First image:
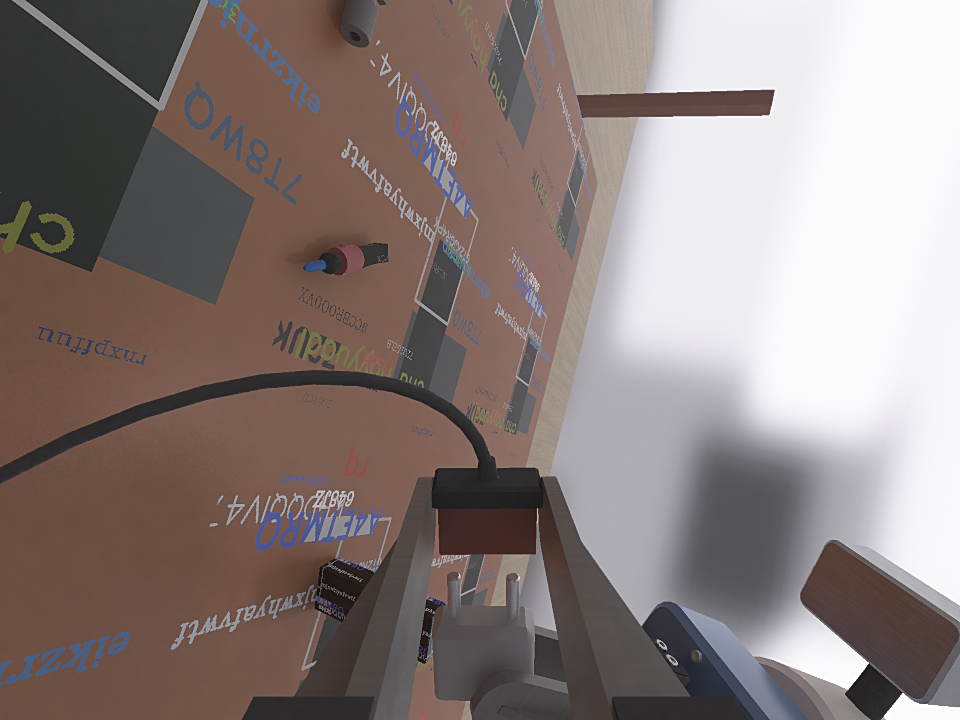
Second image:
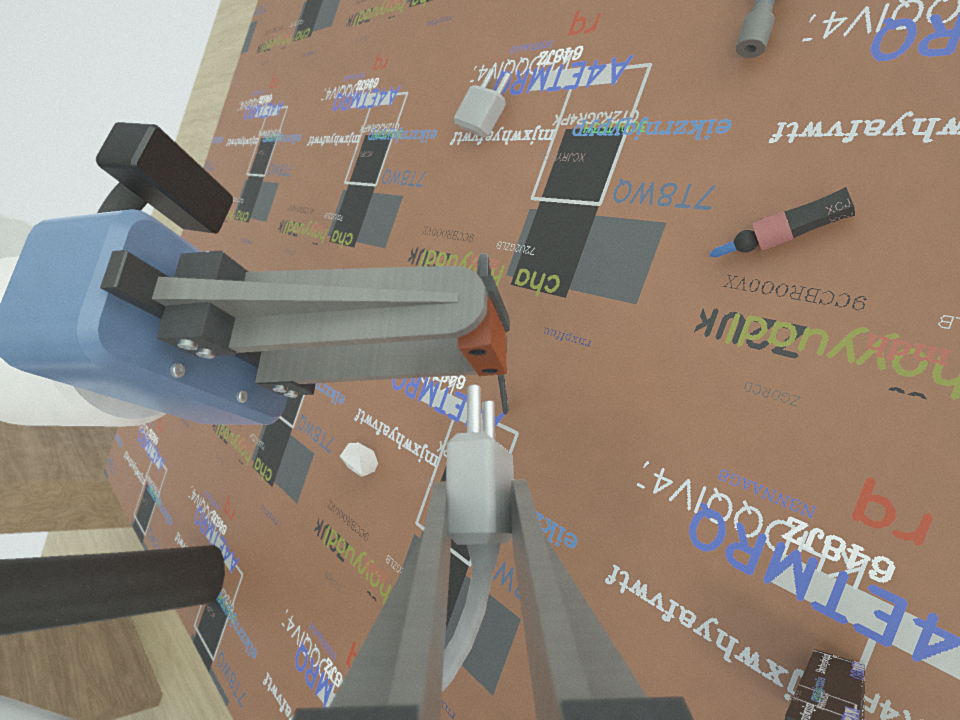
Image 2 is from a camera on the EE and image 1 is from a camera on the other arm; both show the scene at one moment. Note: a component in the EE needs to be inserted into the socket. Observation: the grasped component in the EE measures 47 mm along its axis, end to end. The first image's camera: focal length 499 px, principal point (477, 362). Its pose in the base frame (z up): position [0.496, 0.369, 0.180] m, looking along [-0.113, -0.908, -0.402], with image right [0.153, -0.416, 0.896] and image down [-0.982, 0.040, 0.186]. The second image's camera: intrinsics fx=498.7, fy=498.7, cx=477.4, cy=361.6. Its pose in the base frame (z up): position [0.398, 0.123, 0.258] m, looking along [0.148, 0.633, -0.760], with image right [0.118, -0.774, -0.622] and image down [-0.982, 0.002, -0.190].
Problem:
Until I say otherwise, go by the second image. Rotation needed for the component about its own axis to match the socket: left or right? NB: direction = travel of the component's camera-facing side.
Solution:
right
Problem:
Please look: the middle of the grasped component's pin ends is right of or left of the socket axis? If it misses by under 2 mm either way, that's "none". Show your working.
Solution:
Leading end at (481, 394), socket at (484, 362)
Gap along the axis ≈ 10.6 mm
Pushed straight in, it lands at (480, 363)
Its miss has a component of 3.1 px left
Scale that way ≈ 2.97 px/mm
Offset = 3.1 / 2.97 = 1.0 mm
So: none
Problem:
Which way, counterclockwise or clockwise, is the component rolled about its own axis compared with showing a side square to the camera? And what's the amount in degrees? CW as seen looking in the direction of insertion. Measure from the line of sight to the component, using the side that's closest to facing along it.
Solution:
counterclockwise, 14 degrees
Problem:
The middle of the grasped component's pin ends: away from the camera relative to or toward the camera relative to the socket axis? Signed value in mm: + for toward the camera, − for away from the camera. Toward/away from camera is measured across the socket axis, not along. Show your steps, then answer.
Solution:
The second image: leading end at (481, 394), socket at (484, 362)
The first image: leading end at (483, 575), socket at (487, 544)
Let g be the gap along the axis, d the offset away from the second image's camera, and s the offset to the right in the second image
s ≈ -1.1 mm
In the second image it looks 10.5 mm out along the axis: 0.94 g + 0.34 d = 10.5
In the first image it looks -1.3 mm across the axis (right is positive): -0.98 d - 0.22 s = -1.3
Solving: g = 10.6 mm, d = 1.6 mm
So: -1.6
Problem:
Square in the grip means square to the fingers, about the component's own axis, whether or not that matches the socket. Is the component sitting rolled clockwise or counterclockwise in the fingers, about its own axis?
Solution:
counterclockwise
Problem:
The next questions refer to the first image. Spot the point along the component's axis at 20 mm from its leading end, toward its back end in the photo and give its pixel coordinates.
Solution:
(483, 626)
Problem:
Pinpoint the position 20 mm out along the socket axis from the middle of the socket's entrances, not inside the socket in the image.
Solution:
(487, 596)
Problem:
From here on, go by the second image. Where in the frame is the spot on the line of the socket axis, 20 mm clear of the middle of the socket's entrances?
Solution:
(485, 420)
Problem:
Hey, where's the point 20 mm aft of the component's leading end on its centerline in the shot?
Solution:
(482, 454)
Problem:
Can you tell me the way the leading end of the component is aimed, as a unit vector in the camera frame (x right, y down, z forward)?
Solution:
[-0.01, -0.94, 0.34]
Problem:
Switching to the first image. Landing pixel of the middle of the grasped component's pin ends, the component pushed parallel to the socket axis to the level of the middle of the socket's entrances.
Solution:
(483, 547)
